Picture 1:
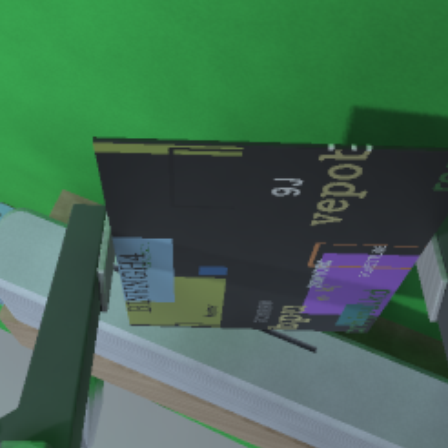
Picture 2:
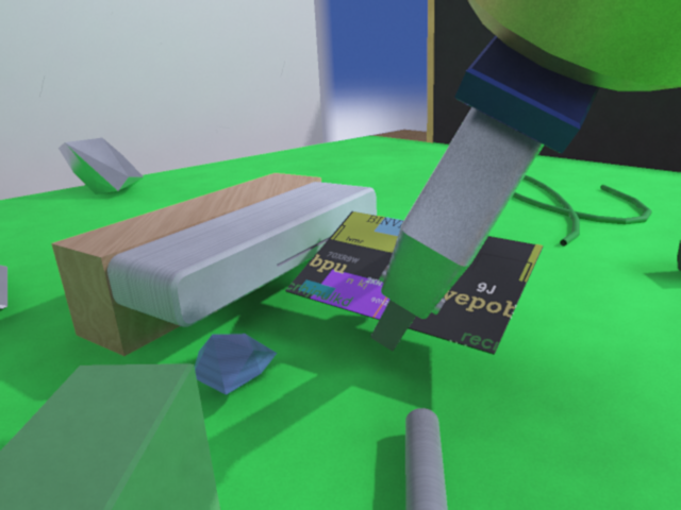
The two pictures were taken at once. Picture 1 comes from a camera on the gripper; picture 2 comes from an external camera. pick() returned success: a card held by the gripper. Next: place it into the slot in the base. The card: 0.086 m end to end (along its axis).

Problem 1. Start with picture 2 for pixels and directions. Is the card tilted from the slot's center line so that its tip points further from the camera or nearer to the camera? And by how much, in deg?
1° nearer

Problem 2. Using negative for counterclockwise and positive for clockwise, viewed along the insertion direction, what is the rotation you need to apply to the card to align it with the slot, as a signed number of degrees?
+22°

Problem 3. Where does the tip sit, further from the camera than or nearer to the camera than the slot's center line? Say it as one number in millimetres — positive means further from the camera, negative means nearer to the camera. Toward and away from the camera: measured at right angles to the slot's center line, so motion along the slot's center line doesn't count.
-12

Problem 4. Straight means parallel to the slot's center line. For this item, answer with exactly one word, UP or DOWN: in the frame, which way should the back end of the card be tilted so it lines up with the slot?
UP
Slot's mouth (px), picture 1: (211, 307)
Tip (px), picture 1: (248, 327)
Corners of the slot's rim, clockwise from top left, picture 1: (113, 264), (314, 346), (312, 351), (111, 269)
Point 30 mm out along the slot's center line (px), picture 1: (212, 268)
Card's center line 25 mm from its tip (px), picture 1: (257, 291)
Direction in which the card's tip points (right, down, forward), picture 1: [-0.01, 0.33, 0.94]
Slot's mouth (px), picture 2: (315, 245)
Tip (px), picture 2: (320, 248)
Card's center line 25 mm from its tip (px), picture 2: (370, 260)
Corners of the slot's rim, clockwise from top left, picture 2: (278, 263), (346, 227), (346, 230), (278, 266)
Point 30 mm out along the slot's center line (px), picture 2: (370, 256)
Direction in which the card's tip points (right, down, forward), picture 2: [-0.83, -0.20, 0.52]
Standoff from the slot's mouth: 11 mm
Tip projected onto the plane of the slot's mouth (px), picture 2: (300, 244)
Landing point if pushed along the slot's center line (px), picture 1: (246, 339)

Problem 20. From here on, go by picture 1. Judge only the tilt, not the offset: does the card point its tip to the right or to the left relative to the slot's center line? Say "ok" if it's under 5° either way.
ok
